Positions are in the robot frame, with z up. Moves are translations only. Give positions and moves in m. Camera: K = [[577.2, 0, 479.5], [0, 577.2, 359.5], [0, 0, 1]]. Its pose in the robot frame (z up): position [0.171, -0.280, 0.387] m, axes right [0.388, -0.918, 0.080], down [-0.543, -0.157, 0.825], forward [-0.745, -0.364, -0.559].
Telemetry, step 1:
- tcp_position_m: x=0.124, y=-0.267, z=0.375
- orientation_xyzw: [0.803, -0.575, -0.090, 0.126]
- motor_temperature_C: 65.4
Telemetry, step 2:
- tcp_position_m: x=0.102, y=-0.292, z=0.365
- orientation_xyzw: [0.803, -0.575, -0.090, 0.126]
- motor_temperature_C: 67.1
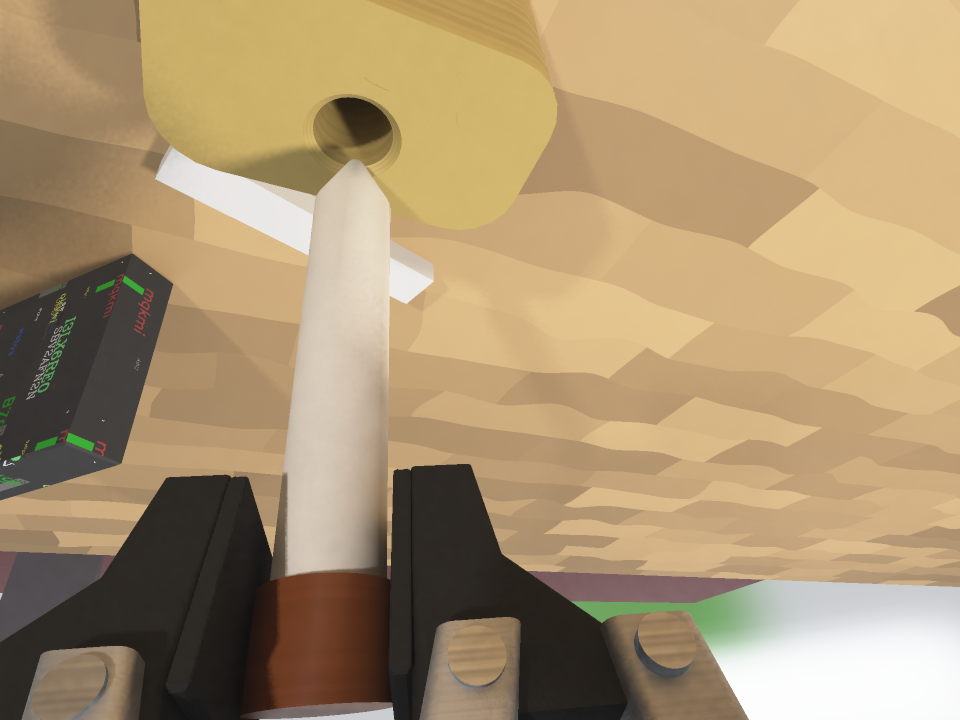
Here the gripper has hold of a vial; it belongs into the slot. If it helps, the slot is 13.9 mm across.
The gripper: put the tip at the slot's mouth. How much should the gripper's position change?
x=0.005, y=0.002, z=0.000

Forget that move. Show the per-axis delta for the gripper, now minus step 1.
x=-0.022, y=-0.025, z=-0.010
